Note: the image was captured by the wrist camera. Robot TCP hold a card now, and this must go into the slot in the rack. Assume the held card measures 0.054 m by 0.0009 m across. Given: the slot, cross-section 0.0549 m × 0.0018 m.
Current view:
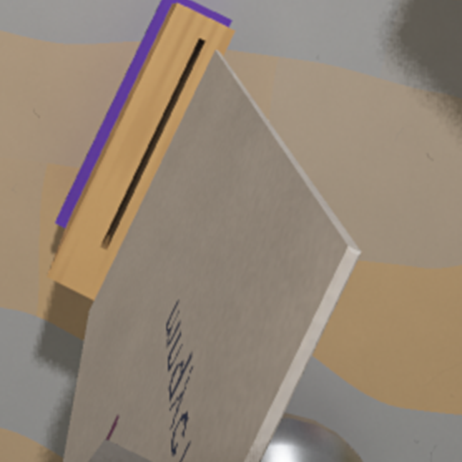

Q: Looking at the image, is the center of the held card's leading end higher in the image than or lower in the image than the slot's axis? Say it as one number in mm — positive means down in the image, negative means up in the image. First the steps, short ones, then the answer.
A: Tip at (154, 180), slot at (153, 142)
Gap along the axis ≈ 37.0 mm
Pushed straight in, it lands at (154, 141)
Its miss has a component of 1.3 px up in the image
Scale that way ≈ 4.23 px/mm
Offset = 1.3 / 4.23 = 0.3 mm
Answer: -0.3
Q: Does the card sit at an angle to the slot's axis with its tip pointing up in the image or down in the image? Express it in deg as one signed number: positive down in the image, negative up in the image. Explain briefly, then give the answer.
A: Tip at (154, 180)
50 mm back along its center line: (156, 327)
If it were straight, that would be at (155, 294)
The difference has a component of 33.9 px down in the image
At about 9.15 px/mm, that's 33.9 / 9.15 = 3.7 mm
Its tail end leans asin(3.7 / 50) = 4° that way, so its tip points up in the image
Answer: -4
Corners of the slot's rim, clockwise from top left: (198, 39), (204, 43), (107, 247), (101, 244)
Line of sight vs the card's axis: 18 deg
